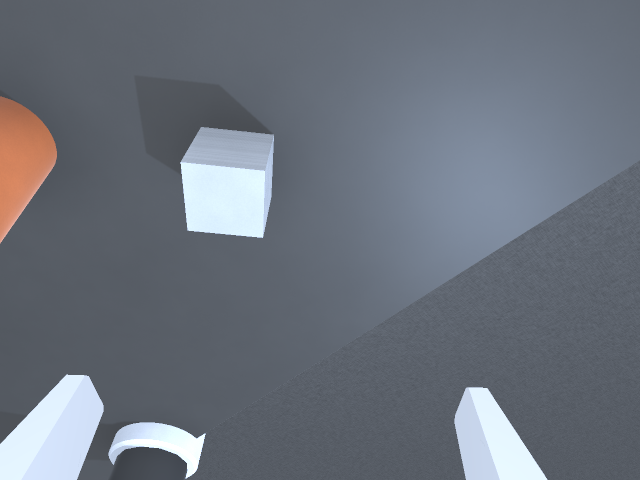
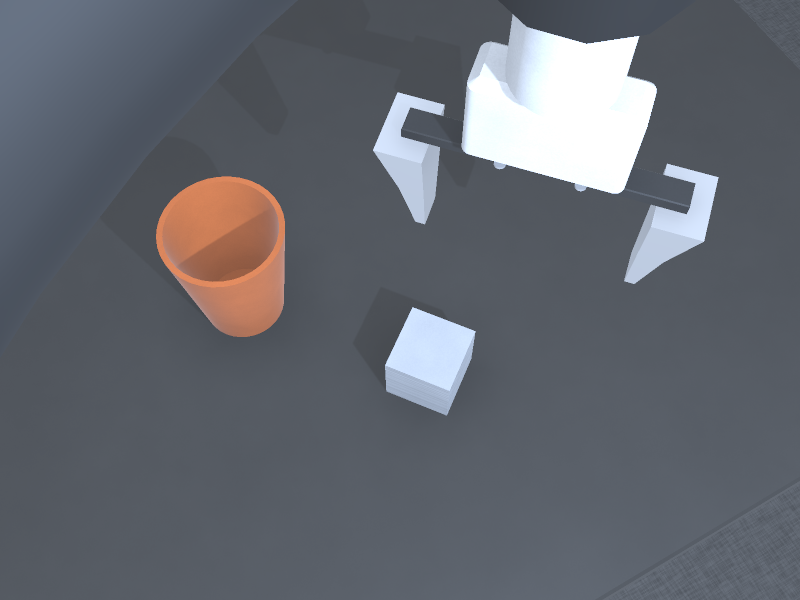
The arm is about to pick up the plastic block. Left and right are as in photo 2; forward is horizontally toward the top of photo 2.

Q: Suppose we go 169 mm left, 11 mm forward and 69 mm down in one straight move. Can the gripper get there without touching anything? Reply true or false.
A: true
